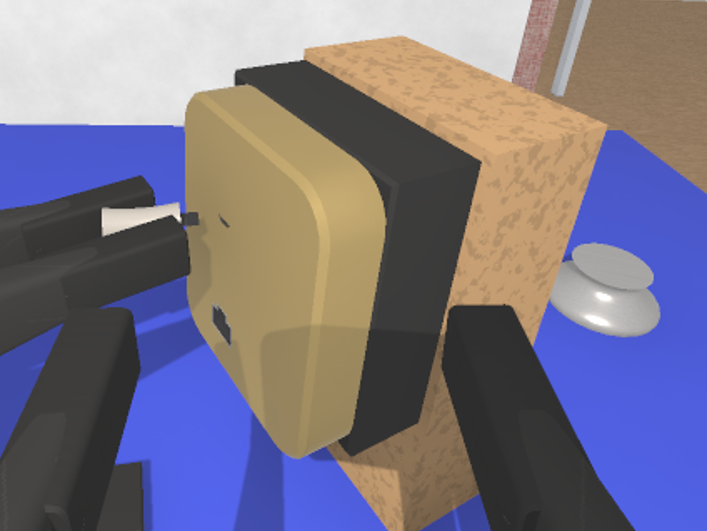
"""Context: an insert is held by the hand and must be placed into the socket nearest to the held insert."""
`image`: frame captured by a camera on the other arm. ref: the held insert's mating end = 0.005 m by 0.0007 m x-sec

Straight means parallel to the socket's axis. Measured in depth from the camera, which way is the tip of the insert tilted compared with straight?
Toward the camera

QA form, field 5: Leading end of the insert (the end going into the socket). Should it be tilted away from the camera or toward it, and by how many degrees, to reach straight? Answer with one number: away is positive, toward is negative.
16°

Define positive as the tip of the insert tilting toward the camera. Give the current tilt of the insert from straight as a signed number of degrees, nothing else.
16

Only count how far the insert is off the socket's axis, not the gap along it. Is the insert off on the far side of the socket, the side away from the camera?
Yes

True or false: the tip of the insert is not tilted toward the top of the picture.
True

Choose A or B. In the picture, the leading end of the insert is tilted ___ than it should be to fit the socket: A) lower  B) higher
A

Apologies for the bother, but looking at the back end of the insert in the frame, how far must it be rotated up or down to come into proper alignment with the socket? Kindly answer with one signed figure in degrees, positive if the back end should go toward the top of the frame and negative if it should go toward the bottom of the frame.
-10°

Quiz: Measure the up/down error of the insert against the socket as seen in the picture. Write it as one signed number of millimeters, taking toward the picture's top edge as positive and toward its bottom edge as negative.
+2.5 mm

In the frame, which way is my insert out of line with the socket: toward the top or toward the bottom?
top
